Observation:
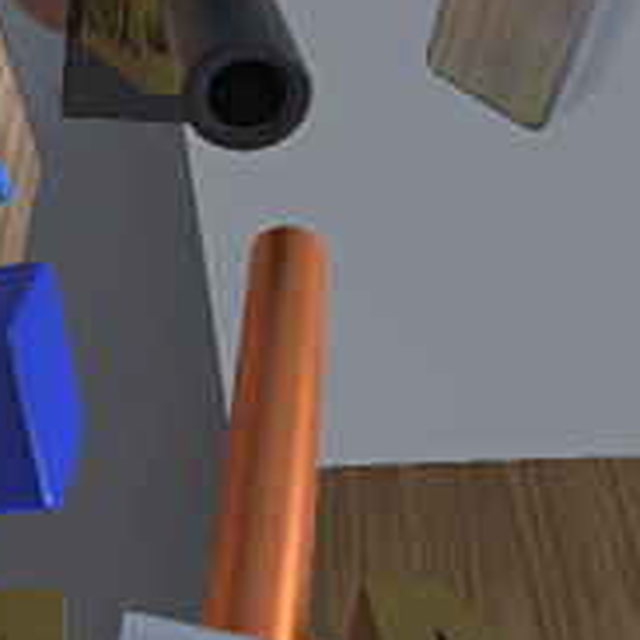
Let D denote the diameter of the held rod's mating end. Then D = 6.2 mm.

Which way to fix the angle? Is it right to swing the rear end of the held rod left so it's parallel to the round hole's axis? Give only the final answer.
No
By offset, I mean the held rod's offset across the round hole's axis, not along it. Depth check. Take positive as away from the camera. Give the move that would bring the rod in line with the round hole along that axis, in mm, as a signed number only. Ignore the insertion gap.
-11.4
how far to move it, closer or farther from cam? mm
closer, 11.4 mm
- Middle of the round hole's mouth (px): [247, 98]
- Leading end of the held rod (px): [288, 257]
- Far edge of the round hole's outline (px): [257, 131]
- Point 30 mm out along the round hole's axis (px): [317, 341]
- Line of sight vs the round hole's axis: 29°
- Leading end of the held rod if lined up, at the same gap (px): [260, 139]
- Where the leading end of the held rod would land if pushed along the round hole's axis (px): [275, 211]
